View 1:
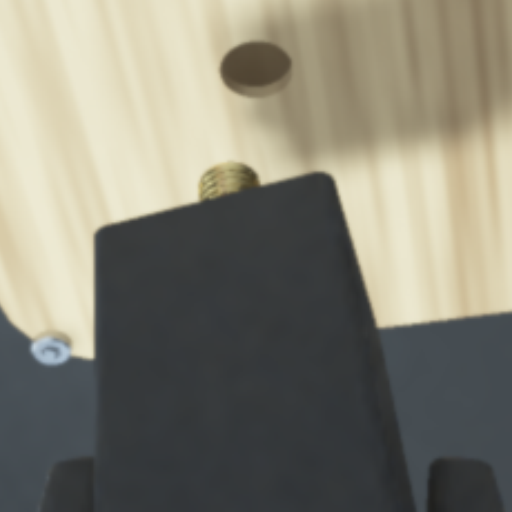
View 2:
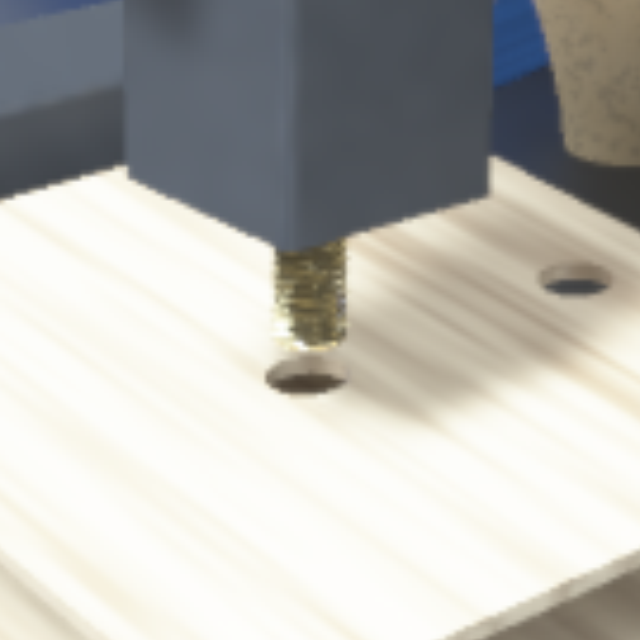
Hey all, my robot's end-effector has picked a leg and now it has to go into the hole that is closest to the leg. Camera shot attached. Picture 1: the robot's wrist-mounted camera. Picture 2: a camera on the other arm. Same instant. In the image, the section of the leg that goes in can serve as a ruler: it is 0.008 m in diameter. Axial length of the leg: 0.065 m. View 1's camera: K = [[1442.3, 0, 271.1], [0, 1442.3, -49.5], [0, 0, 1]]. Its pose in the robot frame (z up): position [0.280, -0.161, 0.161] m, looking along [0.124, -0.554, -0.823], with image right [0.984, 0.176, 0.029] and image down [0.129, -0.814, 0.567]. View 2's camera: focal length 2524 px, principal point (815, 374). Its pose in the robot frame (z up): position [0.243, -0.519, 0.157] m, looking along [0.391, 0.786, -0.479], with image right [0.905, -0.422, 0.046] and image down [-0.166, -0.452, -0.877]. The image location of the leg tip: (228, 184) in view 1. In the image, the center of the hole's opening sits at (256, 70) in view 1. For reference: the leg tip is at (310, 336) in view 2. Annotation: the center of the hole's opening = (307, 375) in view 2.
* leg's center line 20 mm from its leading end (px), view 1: (242, 303)
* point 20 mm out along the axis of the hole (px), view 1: (260, 180)
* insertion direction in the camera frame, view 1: [-0.03, -0.57, 0.82]
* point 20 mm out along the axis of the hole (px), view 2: (297, 213)
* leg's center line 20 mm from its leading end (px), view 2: (309, 158)
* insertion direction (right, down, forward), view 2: [-0.05, 0.88, 0.48]
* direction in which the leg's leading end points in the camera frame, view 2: [-0.08, 0.91, 0.41]
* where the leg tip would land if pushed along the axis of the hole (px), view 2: (314, 421)
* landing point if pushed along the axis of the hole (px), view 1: (228, 128)
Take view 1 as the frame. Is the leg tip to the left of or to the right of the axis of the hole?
left
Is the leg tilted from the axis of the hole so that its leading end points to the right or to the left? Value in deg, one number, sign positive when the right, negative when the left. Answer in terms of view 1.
-4
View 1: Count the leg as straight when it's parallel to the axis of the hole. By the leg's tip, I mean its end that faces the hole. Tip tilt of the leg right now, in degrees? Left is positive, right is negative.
+4°
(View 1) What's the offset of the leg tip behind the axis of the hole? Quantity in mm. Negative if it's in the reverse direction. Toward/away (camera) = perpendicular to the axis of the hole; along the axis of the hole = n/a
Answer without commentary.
9.7
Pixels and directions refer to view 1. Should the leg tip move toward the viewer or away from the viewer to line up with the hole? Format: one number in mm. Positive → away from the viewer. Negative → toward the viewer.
-9.7
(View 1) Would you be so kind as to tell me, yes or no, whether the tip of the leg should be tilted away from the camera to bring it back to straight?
No
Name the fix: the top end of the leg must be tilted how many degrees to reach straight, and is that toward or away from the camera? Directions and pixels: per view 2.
4 degrees toward the camera
